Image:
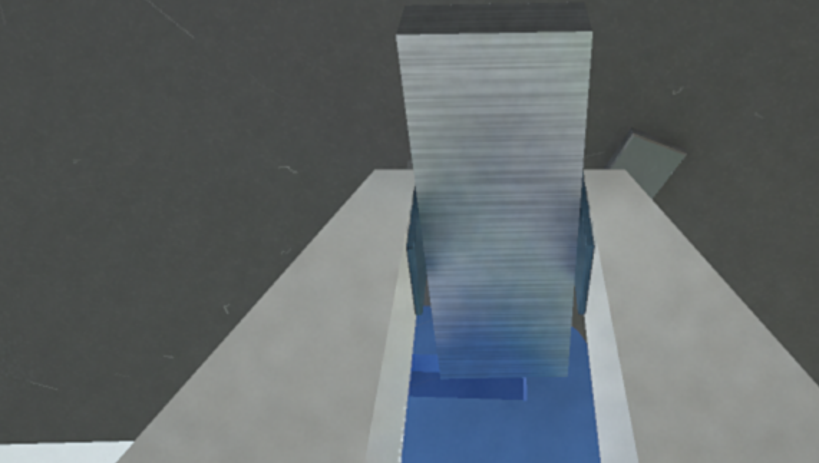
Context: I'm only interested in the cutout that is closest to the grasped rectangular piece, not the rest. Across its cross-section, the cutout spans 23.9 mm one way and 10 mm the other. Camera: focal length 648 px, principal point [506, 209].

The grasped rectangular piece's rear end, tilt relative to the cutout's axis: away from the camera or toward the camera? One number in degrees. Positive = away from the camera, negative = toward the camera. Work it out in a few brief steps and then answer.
If it were straight, the grasped rectangular piece would be seen about 36° from end-on
It's seen about 38° from end-on
Its rear end leans 38 - 36 = 2° away from the camera, so its tip points toward the camera
So: 2

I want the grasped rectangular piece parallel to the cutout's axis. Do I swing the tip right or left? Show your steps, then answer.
Tip at [503, 357]
50 mm back along its center line: [497, 127]
If it were straight, that would be at [530, 136]
The difference has a component of 33.7 px left
At about 7.35 px/mm, that's 33.7 / 7.35 = 4.6 mm
Its rear end leans asin(4.6 / 50) = 5° that way, so its tip points right
So: left

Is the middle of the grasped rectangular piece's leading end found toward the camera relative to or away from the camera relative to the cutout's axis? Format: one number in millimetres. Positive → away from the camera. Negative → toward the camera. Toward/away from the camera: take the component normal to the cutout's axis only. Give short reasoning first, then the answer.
Tip at [503, 357], cutout at [467, 376]
Gap along the axis ≈ 12.6 mm
Pushed straight in, it lands at [499, 395]
Its miss has a component of 16.0 px toward the camera
Scale that way ≈ 4.31 px/mm
Offset = 16.0 / 4.31 = 3.7 mm
So: -3.7

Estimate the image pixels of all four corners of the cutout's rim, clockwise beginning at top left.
[410, 354], [525, 358], [527, 400], [405, 396]

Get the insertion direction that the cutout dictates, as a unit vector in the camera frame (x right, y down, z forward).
[-0.08, 0.75, 0.66]

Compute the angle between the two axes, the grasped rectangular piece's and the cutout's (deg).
6°
